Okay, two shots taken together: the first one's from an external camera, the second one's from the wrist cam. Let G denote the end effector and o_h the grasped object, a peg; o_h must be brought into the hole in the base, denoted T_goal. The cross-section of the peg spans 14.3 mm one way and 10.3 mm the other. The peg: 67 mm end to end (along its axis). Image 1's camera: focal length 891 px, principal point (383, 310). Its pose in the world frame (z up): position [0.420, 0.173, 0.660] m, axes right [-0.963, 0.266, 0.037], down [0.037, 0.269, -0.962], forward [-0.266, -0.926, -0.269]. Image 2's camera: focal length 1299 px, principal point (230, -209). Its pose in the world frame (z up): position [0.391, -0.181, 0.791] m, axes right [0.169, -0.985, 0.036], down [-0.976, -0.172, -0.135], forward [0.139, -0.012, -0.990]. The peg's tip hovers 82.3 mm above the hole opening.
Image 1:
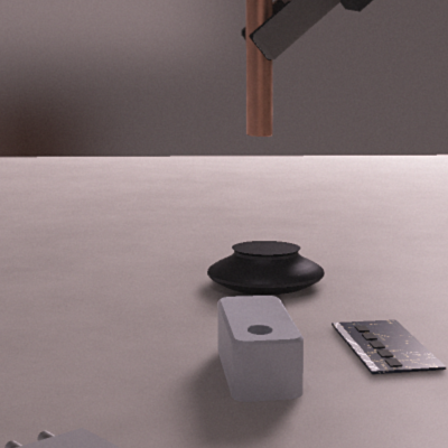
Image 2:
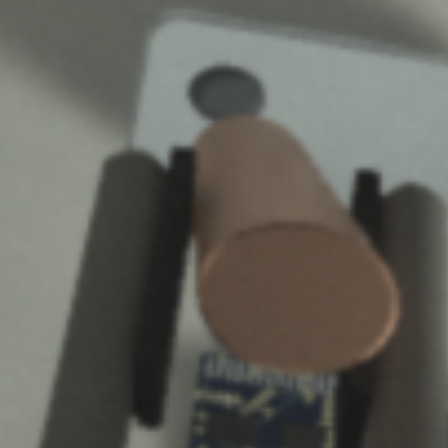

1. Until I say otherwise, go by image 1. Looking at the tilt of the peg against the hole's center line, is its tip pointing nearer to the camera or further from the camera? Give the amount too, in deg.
0°
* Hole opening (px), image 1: (259, 329)
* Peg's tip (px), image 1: (259, 135)
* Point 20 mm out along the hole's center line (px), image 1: (259, 284)
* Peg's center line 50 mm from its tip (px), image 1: (259, 4)
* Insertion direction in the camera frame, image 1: [-0.04, 0.96, 0.27]
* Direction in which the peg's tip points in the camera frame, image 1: [-0.04, 0.96, 0.27]
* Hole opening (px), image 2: (226, 94)
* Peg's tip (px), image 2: (248, 159)
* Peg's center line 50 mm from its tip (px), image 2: (279, 247)
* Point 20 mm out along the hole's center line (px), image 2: (229, 105)
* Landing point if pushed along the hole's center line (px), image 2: (226, 93)
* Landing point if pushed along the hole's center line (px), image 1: (259, 329)
